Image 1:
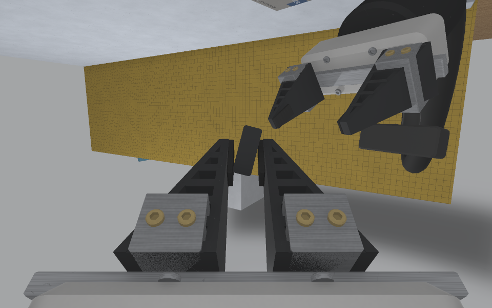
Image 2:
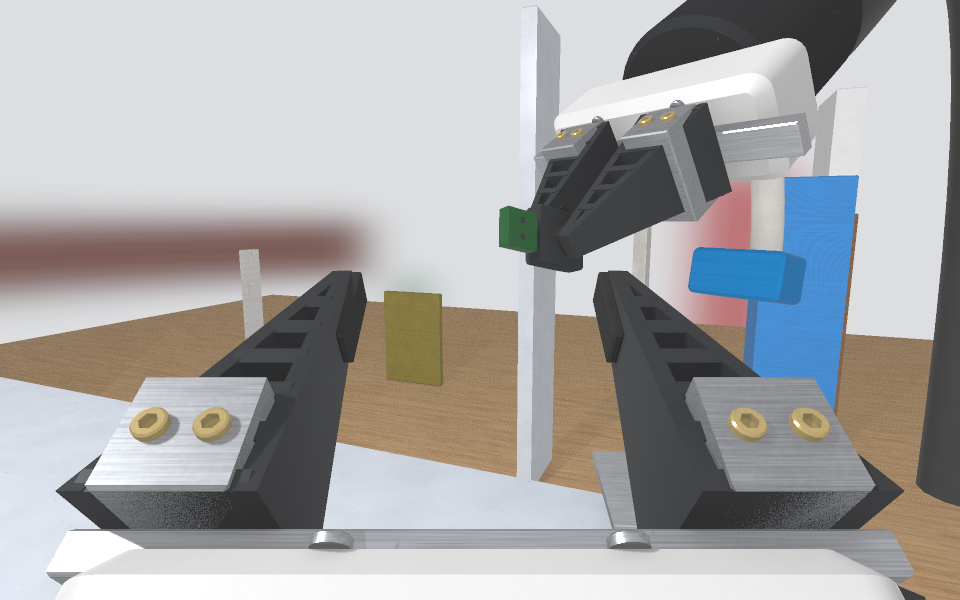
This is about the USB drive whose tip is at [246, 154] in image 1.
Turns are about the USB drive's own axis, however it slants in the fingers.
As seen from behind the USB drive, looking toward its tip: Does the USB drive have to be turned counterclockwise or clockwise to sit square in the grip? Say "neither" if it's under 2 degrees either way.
Counterclockwise
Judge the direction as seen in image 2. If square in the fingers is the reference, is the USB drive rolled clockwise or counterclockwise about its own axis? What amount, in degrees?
Counterclockwise, 14 degrees
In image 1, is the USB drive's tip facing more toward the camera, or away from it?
Away
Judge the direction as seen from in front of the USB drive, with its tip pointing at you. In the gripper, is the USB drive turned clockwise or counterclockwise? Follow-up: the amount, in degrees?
Counterclockwise, 14 degrees
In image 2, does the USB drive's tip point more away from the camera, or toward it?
Toward
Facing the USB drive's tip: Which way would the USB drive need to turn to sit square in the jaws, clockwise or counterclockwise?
Clockwise
